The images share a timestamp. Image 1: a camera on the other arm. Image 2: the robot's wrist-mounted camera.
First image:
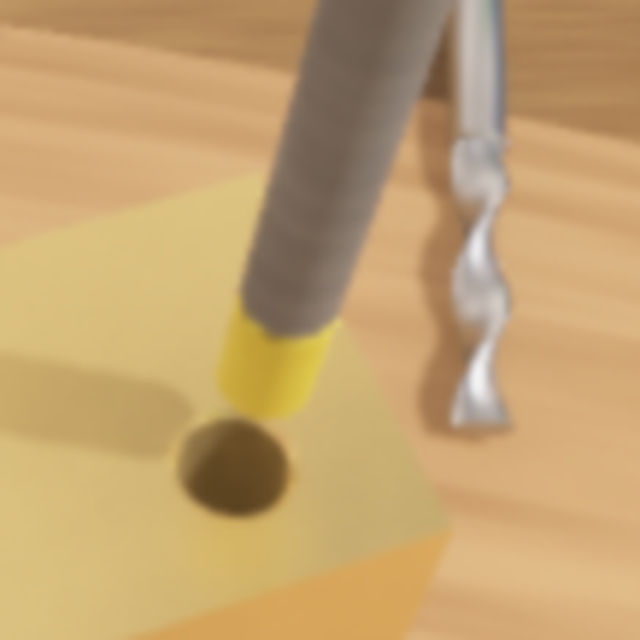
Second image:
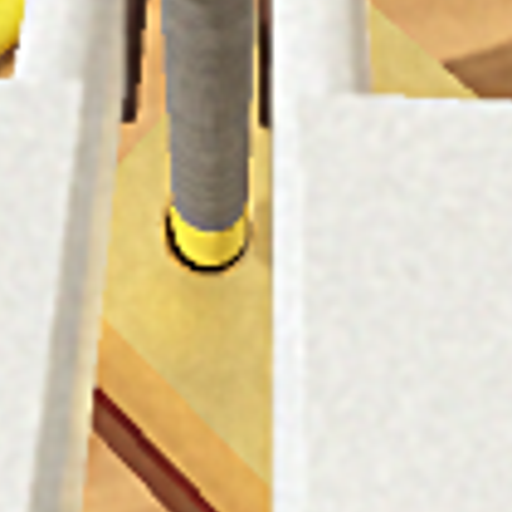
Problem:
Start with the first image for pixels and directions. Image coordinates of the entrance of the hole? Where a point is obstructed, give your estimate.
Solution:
[234, 463]
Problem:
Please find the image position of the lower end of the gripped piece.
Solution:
[262, 384]
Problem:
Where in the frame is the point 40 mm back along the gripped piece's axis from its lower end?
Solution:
[358, 80]
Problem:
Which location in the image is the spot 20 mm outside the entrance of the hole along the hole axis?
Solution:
[262, 335]
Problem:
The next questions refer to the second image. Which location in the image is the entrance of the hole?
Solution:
[208, 226]
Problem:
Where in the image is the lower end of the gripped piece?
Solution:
[210, 229]
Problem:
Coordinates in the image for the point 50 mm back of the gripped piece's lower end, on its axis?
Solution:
[208, 71]
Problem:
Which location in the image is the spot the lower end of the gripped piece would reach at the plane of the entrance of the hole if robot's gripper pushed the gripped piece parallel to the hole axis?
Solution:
[206, 251]
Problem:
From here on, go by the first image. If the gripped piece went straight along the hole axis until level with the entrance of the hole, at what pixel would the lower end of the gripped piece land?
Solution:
[249, 440]
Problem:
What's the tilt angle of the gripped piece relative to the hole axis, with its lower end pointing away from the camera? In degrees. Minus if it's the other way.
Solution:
1
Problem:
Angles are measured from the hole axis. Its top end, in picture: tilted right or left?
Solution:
right
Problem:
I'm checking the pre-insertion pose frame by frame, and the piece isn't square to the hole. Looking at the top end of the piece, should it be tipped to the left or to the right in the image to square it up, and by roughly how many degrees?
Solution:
To the left, about 3°
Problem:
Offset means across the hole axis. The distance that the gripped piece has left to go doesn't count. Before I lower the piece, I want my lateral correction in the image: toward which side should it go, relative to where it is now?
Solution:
The left.
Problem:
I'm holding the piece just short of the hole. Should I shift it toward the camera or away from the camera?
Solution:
I should shift it toward the camera.
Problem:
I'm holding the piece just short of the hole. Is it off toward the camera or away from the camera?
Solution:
It's off away from the camera.
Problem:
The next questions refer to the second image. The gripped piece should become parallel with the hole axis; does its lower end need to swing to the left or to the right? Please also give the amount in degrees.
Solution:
Left, 3 degrees
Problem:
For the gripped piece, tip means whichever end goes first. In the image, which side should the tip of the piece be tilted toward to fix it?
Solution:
Left
